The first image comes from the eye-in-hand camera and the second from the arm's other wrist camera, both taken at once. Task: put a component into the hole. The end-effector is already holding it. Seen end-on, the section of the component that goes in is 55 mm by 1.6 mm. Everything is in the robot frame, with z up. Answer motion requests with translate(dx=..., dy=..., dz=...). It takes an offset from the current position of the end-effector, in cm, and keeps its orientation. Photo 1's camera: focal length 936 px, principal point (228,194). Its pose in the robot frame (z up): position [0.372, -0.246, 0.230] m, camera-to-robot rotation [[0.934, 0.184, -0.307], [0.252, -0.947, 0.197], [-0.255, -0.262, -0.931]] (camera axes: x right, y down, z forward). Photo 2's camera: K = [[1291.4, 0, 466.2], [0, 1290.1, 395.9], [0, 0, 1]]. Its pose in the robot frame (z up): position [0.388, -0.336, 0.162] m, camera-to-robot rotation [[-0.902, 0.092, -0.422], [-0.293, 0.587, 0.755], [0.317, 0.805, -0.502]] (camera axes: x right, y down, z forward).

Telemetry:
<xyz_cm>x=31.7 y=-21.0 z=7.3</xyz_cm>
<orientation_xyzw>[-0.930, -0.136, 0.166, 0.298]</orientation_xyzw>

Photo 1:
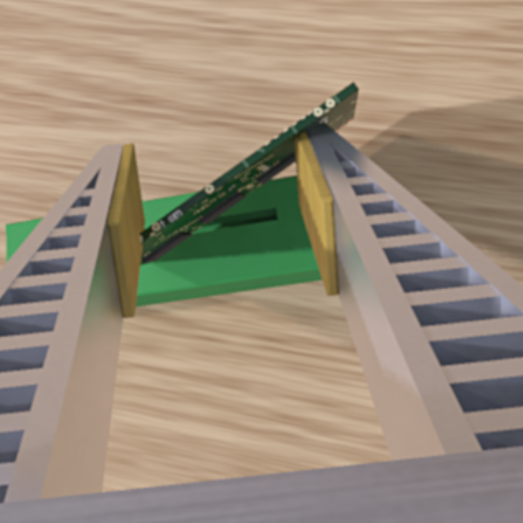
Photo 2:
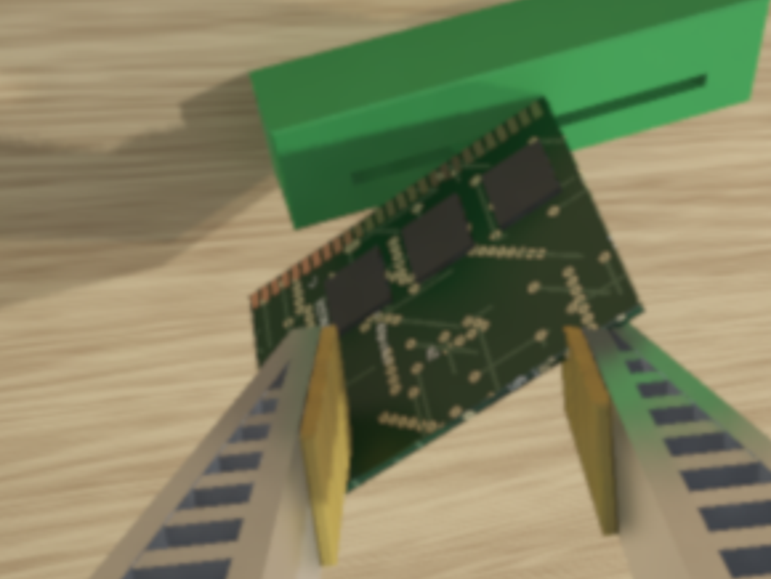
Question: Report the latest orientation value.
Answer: [-0.930, -0.136, 0.166, 0.298]
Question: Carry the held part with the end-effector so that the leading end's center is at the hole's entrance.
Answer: translate(dx=-1.9, dy=-1.4, dz=-0.1)
